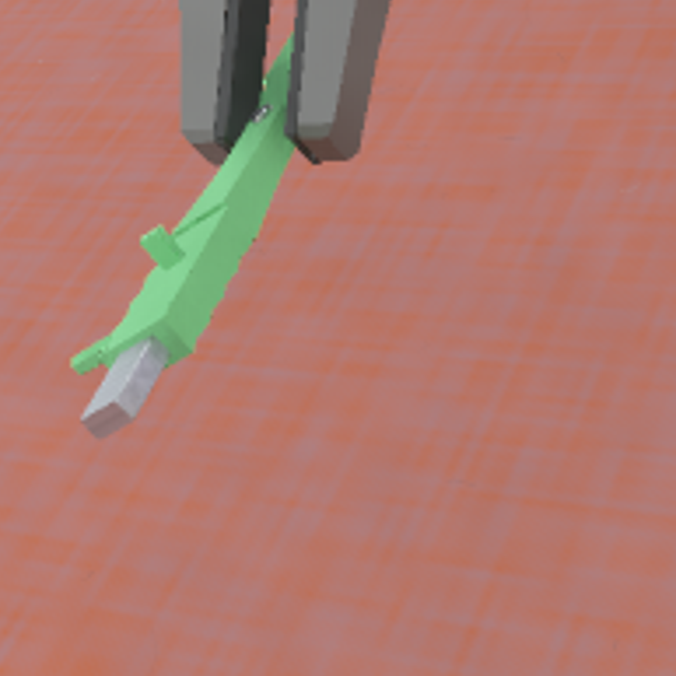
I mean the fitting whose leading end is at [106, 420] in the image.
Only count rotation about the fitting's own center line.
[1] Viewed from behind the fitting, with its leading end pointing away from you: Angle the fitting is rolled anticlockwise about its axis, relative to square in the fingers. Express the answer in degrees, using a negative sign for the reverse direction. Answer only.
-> -29
